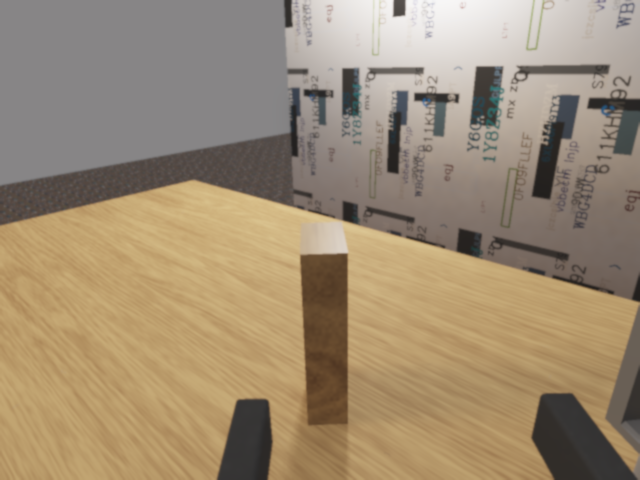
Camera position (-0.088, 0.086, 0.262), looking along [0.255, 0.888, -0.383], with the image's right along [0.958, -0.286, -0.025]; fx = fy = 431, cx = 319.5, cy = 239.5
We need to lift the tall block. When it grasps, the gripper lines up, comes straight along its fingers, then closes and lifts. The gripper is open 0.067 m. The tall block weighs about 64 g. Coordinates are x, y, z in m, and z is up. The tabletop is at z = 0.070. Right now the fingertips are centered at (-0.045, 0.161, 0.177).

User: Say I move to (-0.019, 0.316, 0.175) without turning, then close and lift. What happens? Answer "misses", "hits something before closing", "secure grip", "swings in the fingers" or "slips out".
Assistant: secure grip

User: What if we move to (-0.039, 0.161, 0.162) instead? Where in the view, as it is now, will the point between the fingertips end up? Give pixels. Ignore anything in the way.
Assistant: (421, 454)

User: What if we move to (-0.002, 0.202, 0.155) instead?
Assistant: (454, 358)

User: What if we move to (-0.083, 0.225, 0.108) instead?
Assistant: (245, 454)

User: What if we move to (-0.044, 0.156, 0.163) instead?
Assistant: (413, 474)
